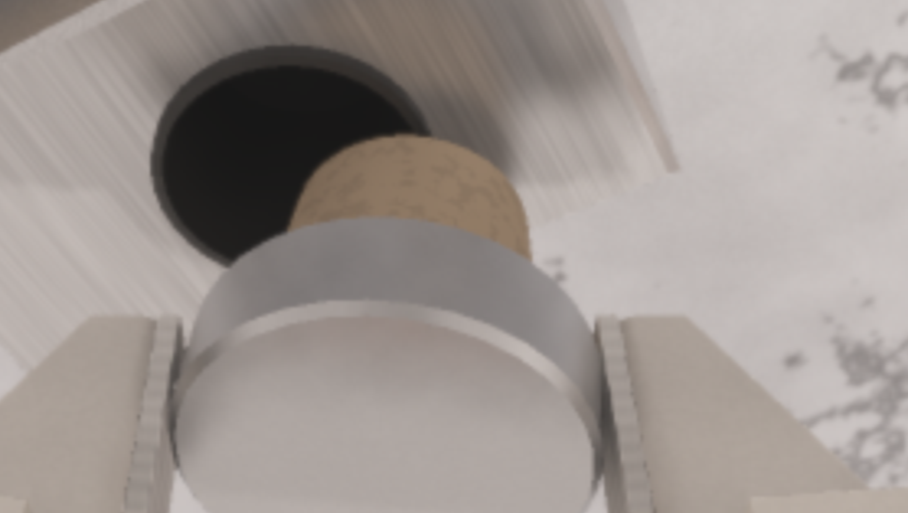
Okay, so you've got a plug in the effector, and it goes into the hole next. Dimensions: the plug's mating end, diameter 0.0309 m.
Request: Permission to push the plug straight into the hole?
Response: Not yet. Tilt the plug's tail end 6° right, pivoting on its leading end. Move the plug 14 mm left and 6 mm toward the camera. Then push it straight in.
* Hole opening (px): (292, 176)
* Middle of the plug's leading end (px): (412, 231)
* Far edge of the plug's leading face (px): (407, 316)
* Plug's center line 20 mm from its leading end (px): (397, 348)
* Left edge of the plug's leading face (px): (296, 222)
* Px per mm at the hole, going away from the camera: 6.7
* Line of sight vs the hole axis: 38°
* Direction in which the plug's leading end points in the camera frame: [0.09, -0.57, 0.82]
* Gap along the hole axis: 3 mm
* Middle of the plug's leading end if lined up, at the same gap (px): (291, 193)
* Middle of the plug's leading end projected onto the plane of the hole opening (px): (411, 214)
